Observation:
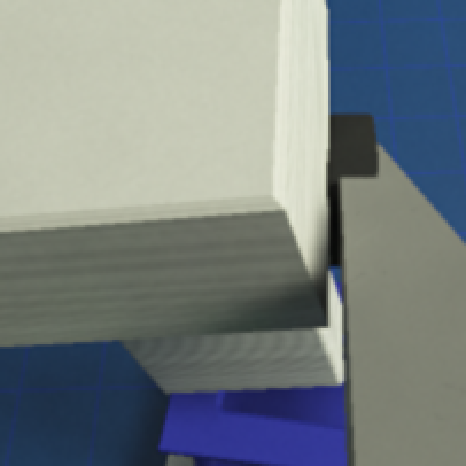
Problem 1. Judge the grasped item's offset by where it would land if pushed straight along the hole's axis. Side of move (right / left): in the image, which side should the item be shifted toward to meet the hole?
Right
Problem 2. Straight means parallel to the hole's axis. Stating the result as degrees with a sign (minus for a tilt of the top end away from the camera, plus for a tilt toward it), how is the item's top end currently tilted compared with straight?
-3°
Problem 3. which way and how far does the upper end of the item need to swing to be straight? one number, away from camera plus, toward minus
-3°
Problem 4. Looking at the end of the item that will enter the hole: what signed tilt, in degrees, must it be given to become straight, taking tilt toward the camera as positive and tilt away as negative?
-3°
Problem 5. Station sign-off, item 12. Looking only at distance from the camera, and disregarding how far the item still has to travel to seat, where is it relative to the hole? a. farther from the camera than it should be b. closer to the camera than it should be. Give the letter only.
a
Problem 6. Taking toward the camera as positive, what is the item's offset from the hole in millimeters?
-1.8 mm
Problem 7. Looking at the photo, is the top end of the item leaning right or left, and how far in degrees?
Left, 8°
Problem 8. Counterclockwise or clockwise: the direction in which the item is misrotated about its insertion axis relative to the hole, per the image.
counterclockwise
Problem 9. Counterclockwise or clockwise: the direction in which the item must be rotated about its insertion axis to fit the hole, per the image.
clockwise
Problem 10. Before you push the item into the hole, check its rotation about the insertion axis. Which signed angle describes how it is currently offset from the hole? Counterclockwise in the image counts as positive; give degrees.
+7°
